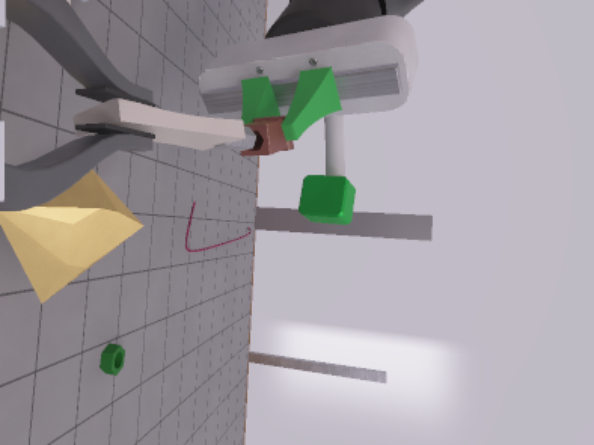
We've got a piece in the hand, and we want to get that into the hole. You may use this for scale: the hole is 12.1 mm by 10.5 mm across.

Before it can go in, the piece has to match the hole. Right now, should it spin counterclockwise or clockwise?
clockwise
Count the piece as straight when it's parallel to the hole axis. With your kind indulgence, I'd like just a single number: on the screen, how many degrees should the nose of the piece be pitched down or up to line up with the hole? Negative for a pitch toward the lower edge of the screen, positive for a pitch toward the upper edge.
+15°
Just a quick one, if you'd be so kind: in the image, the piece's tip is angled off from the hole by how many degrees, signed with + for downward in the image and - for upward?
+15°
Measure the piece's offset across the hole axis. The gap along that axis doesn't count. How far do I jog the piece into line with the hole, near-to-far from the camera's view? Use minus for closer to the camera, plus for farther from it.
+5.6 mm
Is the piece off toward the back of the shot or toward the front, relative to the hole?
Toward the front
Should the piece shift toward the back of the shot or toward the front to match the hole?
Toward the back
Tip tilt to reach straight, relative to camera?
3° away from the camera.
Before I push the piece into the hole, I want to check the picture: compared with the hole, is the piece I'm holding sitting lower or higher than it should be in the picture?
higher
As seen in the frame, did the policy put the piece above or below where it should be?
Above
